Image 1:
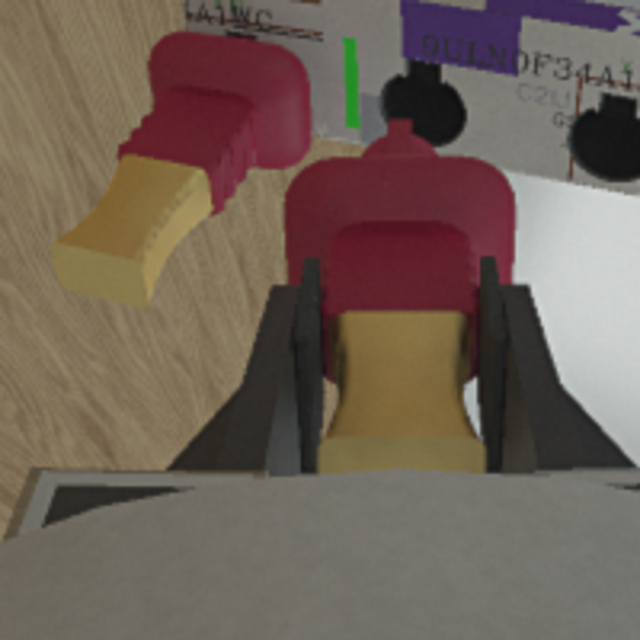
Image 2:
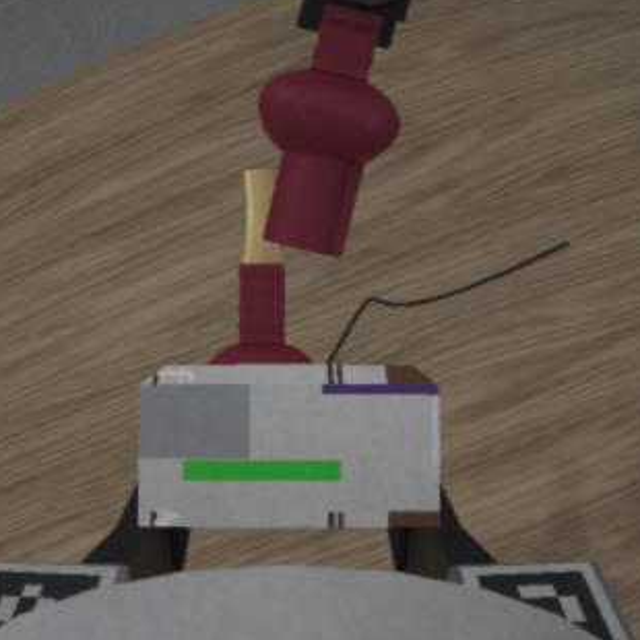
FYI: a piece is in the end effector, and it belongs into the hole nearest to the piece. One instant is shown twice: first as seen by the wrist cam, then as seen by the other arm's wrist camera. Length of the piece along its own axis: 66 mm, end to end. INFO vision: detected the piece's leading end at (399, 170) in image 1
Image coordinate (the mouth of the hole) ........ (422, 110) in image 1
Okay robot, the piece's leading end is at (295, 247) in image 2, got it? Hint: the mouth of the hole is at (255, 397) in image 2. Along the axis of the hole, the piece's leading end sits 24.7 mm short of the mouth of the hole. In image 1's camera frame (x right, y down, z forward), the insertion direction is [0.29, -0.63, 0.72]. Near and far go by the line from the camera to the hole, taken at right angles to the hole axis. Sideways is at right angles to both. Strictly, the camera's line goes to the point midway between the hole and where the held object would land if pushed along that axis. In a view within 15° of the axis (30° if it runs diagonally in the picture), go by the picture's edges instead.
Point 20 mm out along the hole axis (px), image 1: (383, 183)
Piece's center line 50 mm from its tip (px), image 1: (400, 374)
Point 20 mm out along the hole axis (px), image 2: (256, 280)
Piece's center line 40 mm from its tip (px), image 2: (350, 23)
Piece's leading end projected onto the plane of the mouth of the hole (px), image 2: (296, 394)
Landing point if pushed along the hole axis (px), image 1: (448, 78)
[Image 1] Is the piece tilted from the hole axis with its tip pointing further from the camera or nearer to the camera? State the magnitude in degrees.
Further, 19°
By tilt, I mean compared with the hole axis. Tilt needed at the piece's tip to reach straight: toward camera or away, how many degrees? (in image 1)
Toward, 19°
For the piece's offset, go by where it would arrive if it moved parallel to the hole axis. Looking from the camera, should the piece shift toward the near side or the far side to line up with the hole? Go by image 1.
Far side
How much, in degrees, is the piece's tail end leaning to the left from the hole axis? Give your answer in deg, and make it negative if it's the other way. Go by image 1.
-11
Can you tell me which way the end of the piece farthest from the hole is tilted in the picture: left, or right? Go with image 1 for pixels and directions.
Right
